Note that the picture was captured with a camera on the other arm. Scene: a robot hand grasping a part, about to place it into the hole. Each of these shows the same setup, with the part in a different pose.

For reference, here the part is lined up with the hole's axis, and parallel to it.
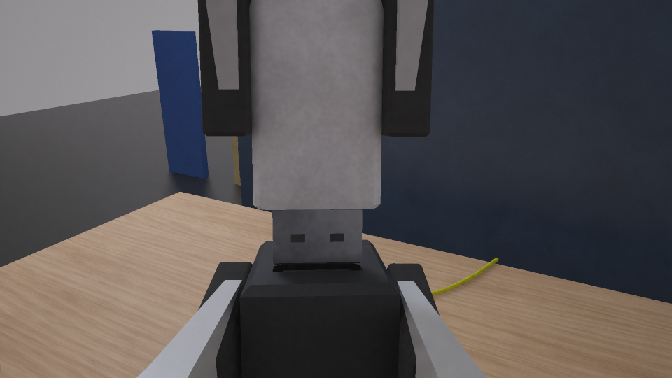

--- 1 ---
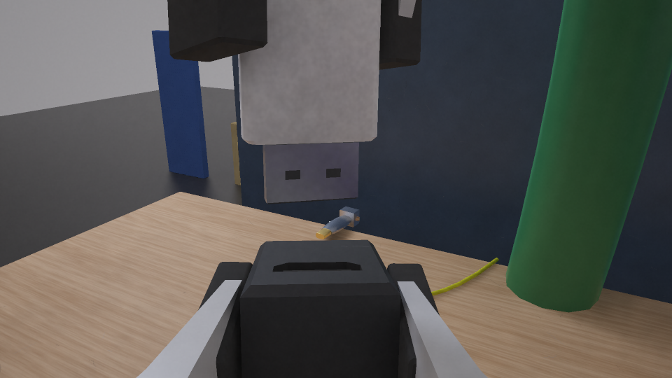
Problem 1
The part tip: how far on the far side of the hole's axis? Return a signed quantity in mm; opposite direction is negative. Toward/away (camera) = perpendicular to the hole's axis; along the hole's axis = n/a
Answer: -2.5
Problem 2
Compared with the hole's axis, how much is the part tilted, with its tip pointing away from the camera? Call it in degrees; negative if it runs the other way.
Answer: +6
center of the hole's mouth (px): (317,266)

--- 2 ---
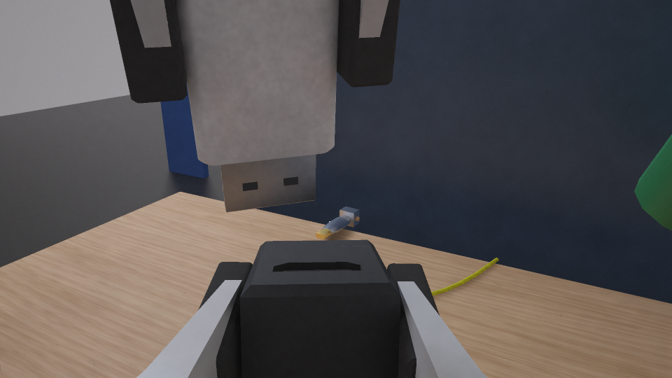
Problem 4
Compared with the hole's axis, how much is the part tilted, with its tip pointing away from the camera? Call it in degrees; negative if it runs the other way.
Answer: +24
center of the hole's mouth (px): (317,266)

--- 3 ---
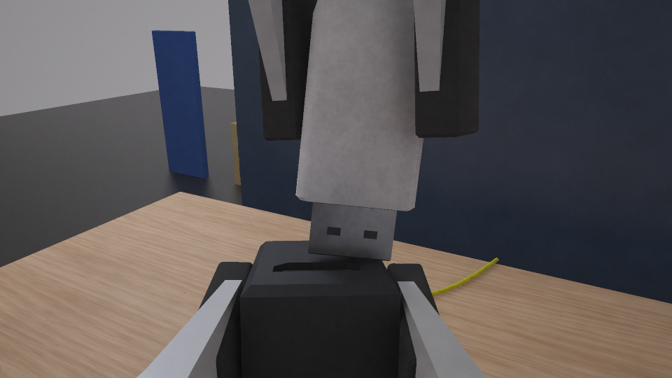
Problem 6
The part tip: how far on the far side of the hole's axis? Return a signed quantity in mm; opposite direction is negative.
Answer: +4.4
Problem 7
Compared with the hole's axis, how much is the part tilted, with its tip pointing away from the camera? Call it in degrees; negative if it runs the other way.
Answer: 0
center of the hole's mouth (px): (317,266)

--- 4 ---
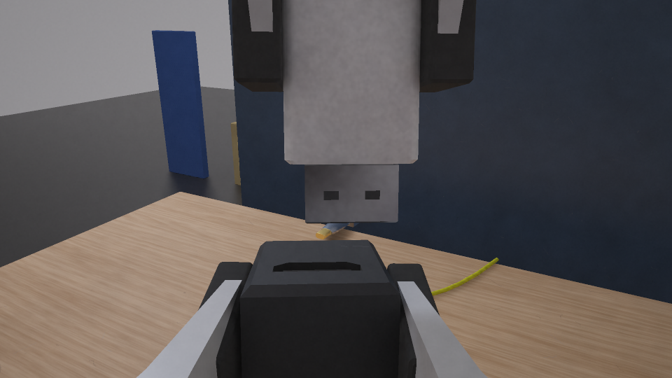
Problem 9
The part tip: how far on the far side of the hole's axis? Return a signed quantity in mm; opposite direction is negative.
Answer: -2.7
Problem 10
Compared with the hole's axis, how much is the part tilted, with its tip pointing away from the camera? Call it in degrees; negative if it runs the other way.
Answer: 0
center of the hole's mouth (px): (317,266)

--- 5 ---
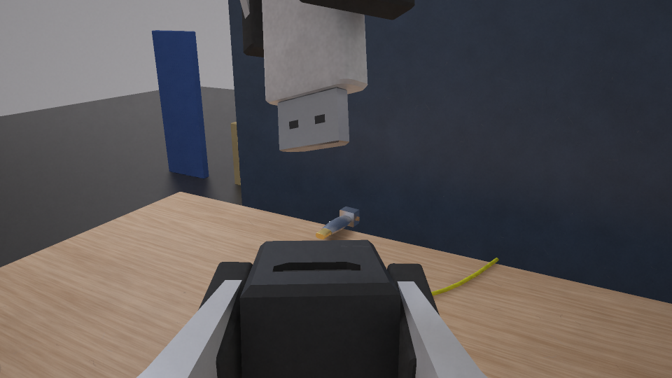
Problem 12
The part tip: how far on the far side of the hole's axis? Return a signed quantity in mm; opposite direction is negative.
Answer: +7.6
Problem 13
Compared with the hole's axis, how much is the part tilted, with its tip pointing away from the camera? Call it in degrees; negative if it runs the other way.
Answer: -10
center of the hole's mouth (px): (317,266)

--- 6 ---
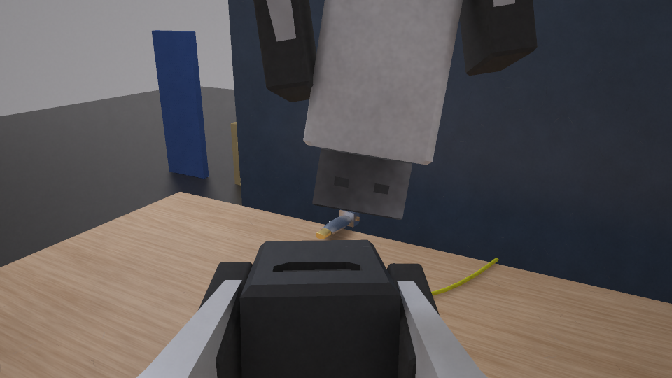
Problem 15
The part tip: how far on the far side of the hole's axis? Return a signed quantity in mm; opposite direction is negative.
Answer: -1.1
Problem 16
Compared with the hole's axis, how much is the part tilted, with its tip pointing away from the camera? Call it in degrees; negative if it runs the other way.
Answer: -1
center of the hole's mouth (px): (317,266)

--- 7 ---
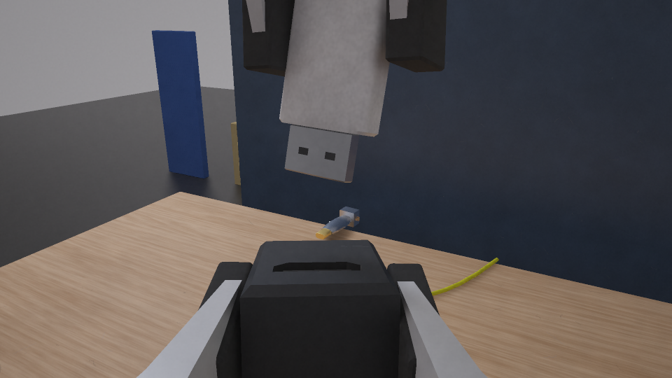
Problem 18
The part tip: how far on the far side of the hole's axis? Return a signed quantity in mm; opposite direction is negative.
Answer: +15.6
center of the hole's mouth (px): (317,266)
